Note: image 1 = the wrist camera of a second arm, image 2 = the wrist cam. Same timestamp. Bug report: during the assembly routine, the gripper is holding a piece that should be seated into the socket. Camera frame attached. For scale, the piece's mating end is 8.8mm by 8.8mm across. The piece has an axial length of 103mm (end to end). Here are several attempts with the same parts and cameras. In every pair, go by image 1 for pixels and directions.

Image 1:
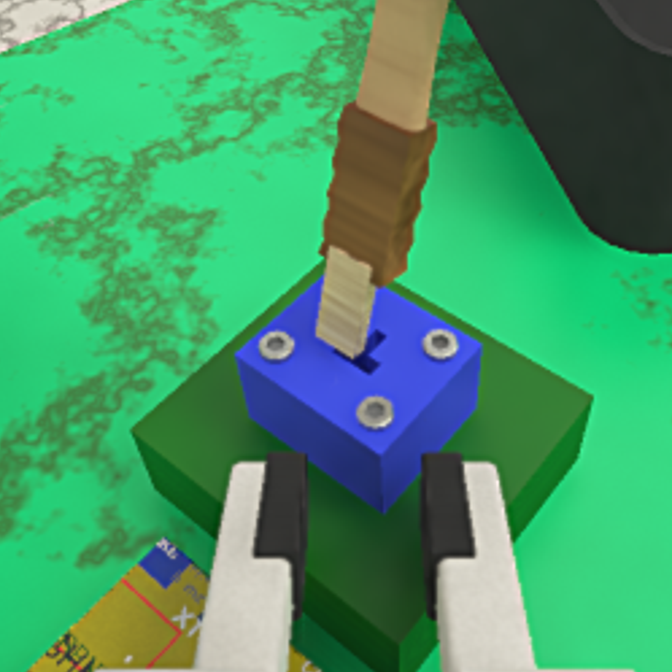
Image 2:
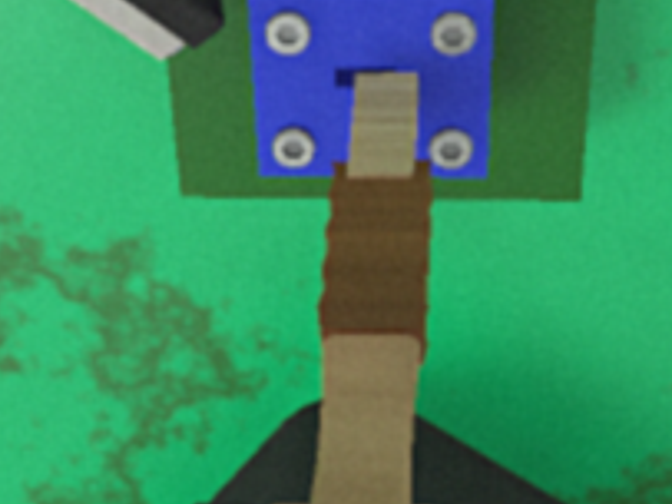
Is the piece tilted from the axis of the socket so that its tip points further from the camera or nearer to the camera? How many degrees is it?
11° nearer
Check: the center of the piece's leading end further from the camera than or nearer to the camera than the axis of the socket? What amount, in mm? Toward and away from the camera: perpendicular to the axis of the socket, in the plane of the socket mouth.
1.8 mm further
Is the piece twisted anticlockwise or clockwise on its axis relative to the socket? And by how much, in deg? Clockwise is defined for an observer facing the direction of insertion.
2° anticlockwise
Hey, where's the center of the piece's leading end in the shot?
[348, 336]

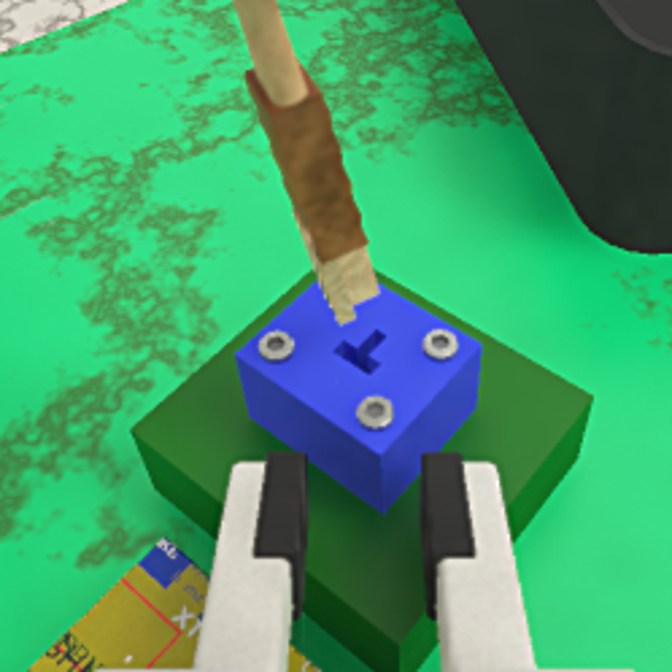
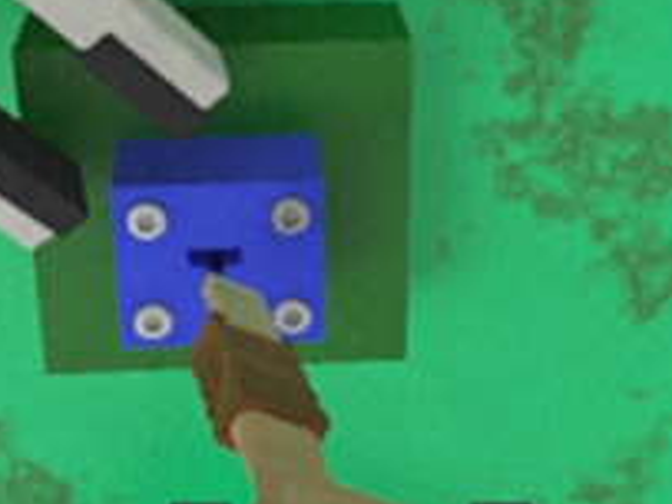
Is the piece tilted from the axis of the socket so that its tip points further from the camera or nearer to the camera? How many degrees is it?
2° nearer
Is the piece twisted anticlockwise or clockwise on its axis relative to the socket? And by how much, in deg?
28° clockwise
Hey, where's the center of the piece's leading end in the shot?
[354, 299]

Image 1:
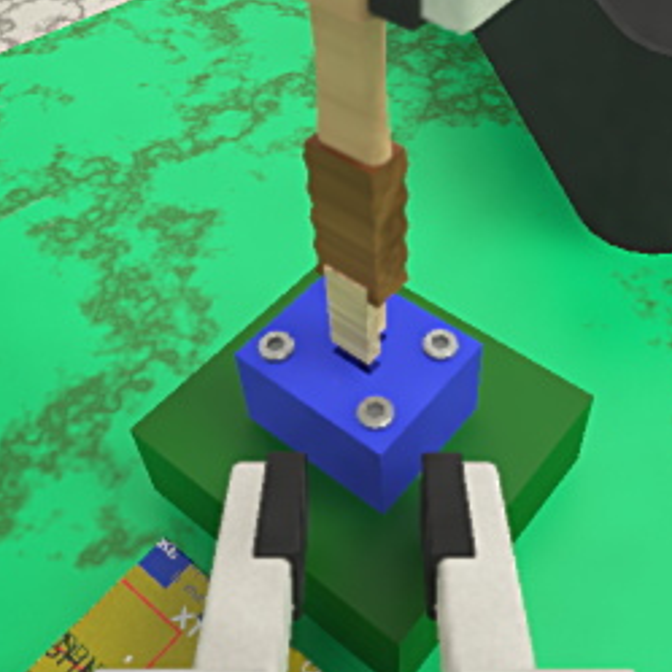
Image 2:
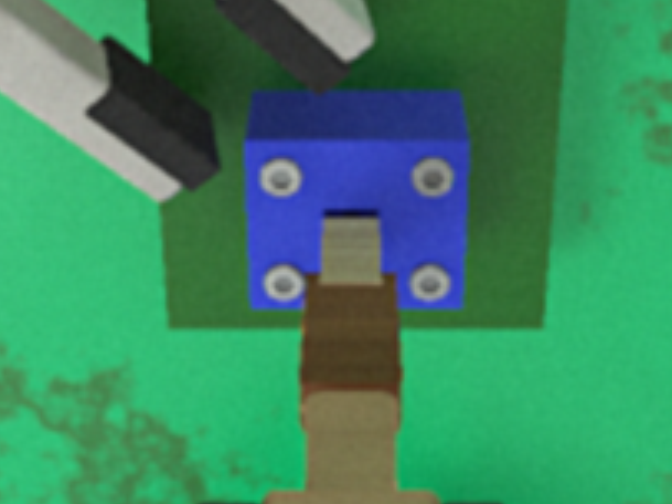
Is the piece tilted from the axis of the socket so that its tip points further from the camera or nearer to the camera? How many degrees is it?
0°
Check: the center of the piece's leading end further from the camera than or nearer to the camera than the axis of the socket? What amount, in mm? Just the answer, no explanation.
0.0 mm
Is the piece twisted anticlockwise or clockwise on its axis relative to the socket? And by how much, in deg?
0°
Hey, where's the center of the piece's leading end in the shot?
[365, 338]
